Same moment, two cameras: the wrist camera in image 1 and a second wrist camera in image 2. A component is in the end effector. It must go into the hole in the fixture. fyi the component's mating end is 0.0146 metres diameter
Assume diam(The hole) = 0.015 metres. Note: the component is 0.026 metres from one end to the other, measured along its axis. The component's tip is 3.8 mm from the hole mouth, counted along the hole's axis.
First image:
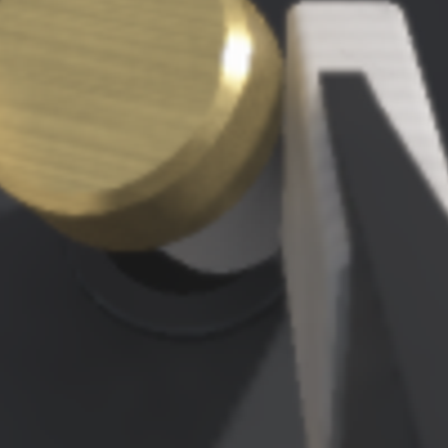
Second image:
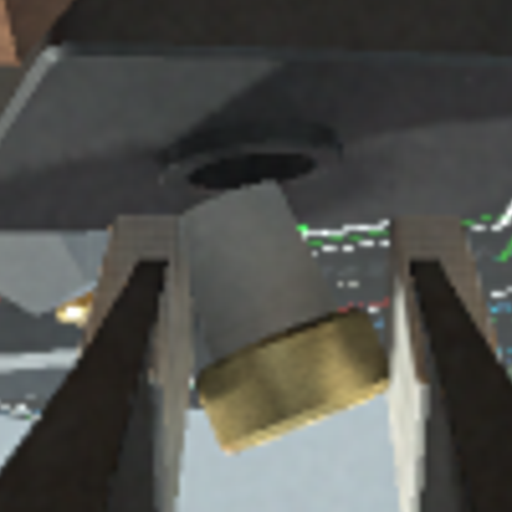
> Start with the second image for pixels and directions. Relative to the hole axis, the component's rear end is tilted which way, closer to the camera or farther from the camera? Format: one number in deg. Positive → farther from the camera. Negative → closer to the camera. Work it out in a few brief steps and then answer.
If it were straight, the component would be seen about 77° from end-on
It's seen about 78° from end-on
Its rear end leans 78 - 77 = 1° farther from the camera, so its tip points closer to the camera
So: 1
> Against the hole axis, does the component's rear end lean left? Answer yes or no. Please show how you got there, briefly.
Tip at (223, 207)
20 mm back along its center line: (292, 374)
If it were straight, that would be at (245, 386)
The difference has a component of 47.8 px right
At about 9.26 px/mm, that's 47.8 / 9.26 = 5.2 mm
Its rear end leans asin(5.2 / 20) = 15° that way, so its tip points left
So: no
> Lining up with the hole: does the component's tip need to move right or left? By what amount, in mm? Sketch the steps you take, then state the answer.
Tip at (223, 207), hole at (252, 171)
Gap along the axis ≈ 3.8 mm
Pushed straight in, it lands at (220, 174)
Its miss has a component of 32.1 px left
Scale that way ≈ 8.94 px/mm
Offset = 32.1 / 8.94 = 3.6 mm
So: 3.6 mm right
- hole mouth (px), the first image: (186, 201)
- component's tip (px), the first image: (228, 189)
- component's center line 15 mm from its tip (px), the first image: (155, 117)
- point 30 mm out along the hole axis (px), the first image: (138, 46)
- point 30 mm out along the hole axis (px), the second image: (285, 439)
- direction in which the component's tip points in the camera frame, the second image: [-0.38, -0.89, 0.24]
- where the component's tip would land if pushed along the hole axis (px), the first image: (232, 205)
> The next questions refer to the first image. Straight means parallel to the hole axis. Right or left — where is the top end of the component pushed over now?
It is pushed over to the left.
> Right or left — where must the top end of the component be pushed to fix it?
It must be pushed to the right.
